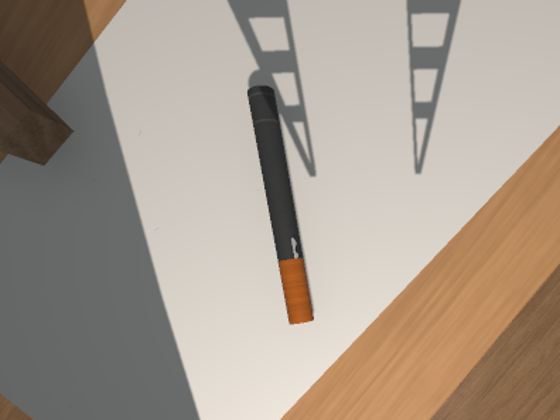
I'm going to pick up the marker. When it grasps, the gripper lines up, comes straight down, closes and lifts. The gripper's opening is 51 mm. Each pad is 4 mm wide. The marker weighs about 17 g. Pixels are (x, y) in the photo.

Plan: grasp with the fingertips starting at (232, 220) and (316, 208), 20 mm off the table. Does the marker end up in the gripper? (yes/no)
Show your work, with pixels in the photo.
Way in: clear.
Between the pads: nothing. They close 3 mm short of it.
Answer: no
